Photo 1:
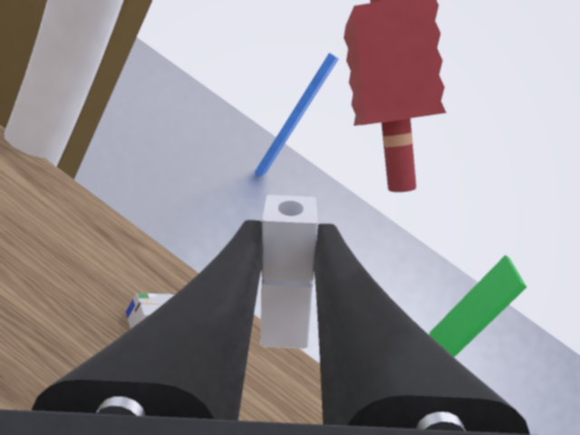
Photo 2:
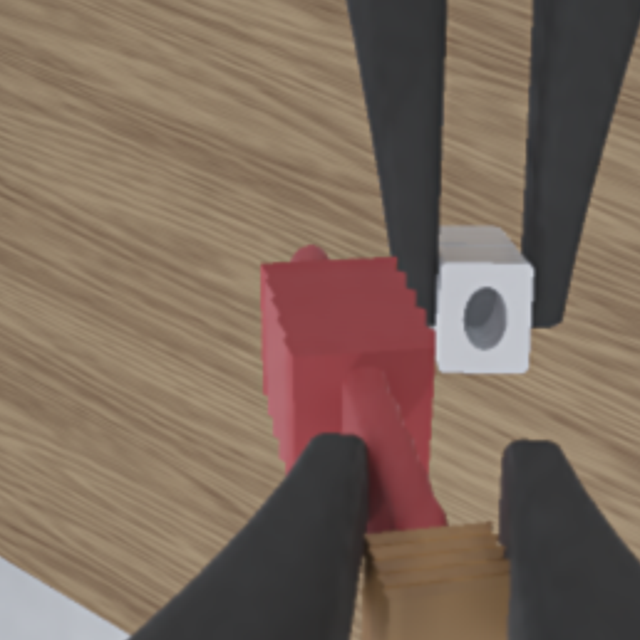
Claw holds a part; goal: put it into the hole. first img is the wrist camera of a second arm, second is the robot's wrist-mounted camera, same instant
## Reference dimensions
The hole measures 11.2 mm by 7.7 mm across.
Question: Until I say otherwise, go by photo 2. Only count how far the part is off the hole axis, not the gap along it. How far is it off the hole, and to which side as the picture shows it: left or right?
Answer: 29 mm to the left
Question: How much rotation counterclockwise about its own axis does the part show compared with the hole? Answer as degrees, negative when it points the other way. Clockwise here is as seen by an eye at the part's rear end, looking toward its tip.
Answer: 1
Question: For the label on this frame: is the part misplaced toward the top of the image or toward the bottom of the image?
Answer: Top
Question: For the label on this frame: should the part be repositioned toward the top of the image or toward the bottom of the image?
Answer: Bottom
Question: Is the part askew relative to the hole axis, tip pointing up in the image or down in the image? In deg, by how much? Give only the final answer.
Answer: Up, 14 deg
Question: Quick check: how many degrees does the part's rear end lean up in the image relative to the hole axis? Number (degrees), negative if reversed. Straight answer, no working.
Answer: -14
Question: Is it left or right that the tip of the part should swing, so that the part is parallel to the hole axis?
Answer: Right
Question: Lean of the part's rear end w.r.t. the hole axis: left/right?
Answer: Right
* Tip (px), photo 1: [402, 189]
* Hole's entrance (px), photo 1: [290, 208]
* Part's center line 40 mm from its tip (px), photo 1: [387, 31]
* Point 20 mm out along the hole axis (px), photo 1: [293, 142]
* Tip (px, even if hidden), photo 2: [309, 275]
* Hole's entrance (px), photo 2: [485, 318]
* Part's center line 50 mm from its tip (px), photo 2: [371, 440]
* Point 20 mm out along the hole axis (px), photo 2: [498, 346]
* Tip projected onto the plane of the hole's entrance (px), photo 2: [312, 263]
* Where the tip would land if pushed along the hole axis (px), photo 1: [396, 226]
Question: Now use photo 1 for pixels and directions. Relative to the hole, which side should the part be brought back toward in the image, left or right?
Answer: Left
